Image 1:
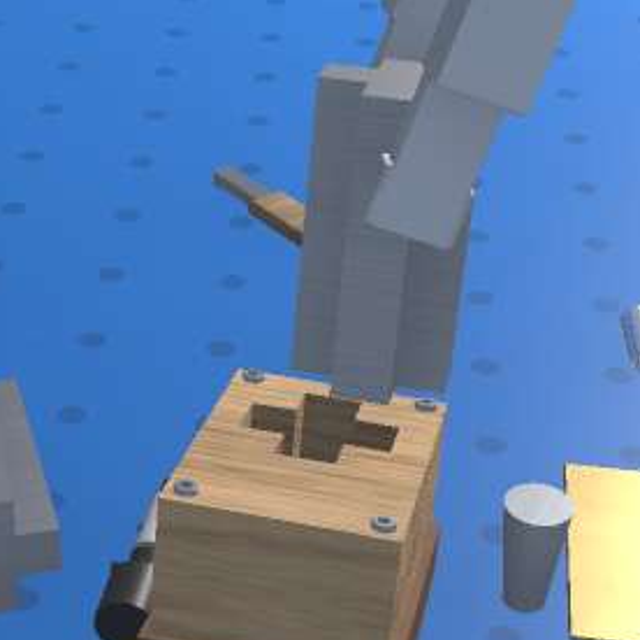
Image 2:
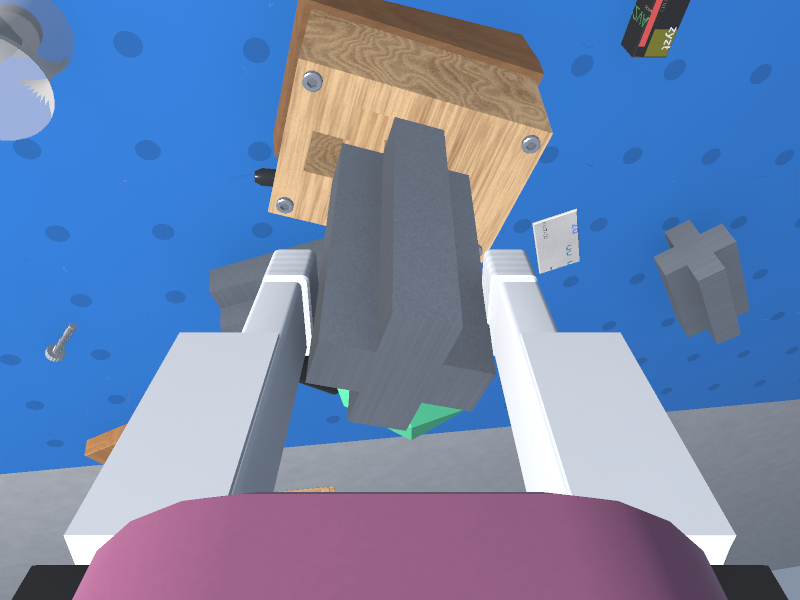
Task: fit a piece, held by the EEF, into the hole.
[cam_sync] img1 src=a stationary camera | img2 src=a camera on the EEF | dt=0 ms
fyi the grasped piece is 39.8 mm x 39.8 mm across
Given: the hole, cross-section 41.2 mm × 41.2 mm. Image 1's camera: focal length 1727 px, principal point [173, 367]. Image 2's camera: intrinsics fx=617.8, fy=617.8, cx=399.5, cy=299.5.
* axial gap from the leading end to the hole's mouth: 22 mm
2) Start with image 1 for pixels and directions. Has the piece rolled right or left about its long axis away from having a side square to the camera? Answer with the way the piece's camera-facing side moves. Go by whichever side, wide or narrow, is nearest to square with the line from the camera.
left
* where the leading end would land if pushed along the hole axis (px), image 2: [400, 141]
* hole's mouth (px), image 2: [366, 166]
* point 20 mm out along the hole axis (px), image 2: [364, 201]
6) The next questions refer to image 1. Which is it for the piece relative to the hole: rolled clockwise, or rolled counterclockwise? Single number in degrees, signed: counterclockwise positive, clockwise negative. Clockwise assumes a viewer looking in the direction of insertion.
1
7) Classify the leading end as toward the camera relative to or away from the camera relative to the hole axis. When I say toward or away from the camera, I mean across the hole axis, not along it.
toward
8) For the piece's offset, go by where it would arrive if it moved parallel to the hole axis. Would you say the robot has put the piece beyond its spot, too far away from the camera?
No
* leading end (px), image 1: [370, 371]
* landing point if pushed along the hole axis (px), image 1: [362, 447]
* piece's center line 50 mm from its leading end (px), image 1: [392, 185]
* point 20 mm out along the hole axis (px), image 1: [326, 358]
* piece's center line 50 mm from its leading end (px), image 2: [400, 293]
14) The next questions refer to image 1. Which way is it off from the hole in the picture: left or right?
Right
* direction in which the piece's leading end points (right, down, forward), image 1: [-0.06, 0.92, 0.40]
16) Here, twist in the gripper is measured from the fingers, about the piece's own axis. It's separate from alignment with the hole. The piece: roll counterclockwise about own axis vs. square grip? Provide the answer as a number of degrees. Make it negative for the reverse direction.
-17
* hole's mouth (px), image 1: [319, 427]
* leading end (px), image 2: [400, 179]
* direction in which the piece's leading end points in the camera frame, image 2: [0.00, -0.71, 0.70]
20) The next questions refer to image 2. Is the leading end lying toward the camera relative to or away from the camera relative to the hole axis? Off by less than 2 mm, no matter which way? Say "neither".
toward
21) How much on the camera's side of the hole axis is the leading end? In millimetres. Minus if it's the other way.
11
